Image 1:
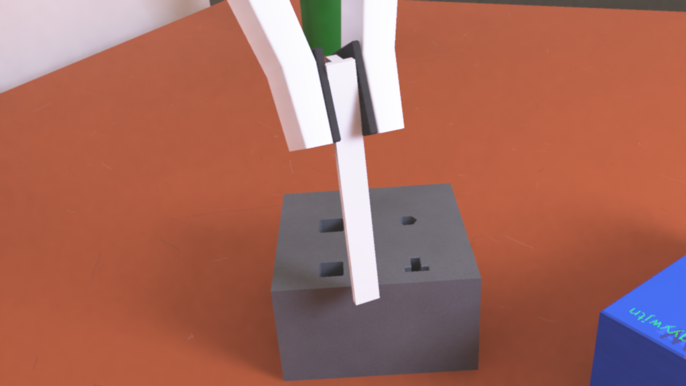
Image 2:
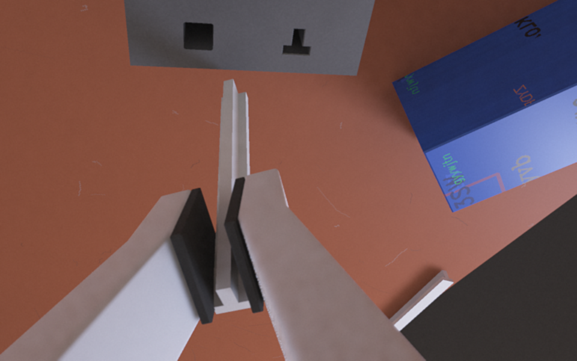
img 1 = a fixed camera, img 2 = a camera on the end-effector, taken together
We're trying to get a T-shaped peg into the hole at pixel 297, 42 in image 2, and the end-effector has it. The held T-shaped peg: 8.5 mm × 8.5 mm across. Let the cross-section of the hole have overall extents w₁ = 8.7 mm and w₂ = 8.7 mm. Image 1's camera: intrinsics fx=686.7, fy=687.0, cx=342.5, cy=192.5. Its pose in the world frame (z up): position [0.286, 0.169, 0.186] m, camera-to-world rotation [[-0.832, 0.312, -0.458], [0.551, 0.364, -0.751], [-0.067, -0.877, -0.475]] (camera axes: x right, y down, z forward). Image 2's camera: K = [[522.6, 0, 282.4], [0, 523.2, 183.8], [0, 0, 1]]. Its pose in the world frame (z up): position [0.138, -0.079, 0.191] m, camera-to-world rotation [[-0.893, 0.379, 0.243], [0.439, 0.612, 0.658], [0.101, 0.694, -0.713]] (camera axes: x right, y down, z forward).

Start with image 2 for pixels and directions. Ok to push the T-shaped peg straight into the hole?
No. Tilt the T-shaped peg's tail end 2° right, pivoting on its tip. Twist it 20° clockwise, as seen from its tail end. Shift the T-shaped peg 0.0232 m right and 0.0137 m towards the camera. Then slide it straight in.
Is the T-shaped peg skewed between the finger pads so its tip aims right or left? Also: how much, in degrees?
2° right
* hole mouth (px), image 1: (415, 263)
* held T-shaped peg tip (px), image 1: (363, 294)
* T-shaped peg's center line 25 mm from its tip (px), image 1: (355, 232)
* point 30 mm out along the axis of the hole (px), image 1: (414, 191)
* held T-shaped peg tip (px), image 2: (232, 90)
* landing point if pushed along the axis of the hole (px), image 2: (232, 88)
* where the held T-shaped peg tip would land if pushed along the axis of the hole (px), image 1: (363, 297)
